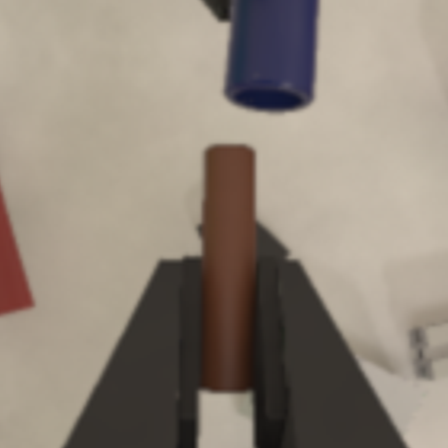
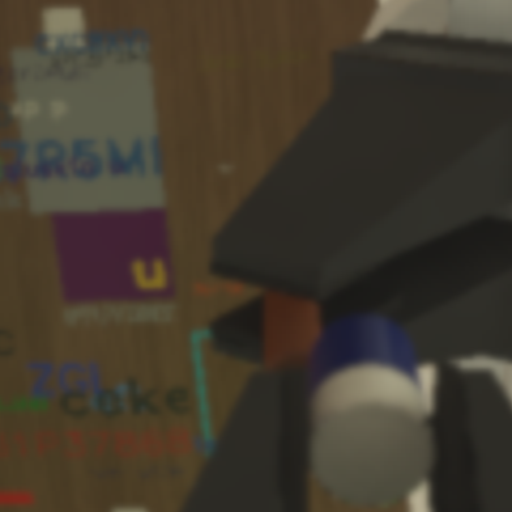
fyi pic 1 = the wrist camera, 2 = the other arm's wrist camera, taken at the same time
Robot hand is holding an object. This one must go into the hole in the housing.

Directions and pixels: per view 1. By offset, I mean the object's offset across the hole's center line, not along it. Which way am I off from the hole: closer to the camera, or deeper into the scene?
Deeper into the scene.

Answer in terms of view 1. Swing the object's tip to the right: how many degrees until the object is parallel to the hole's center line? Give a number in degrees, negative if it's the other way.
5

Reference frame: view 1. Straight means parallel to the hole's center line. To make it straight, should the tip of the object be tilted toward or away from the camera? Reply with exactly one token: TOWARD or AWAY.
AWAY

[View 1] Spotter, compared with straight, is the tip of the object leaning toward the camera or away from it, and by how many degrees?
Toward the camera, 3°
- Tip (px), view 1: [229, 148]
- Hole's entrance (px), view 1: [268, 99]
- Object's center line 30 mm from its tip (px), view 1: [226, 387]
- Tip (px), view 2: [295, 377]
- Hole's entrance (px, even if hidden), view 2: [362, 360]
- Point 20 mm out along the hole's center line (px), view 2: [356, 303]
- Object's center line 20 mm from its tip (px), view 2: [290, 308]
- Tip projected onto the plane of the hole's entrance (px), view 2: [294, 393]
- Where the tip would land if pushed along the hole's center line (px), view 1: [232, 114]

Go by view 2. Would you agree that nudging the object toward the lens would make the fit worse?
No

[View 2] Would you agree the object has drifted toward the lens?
No
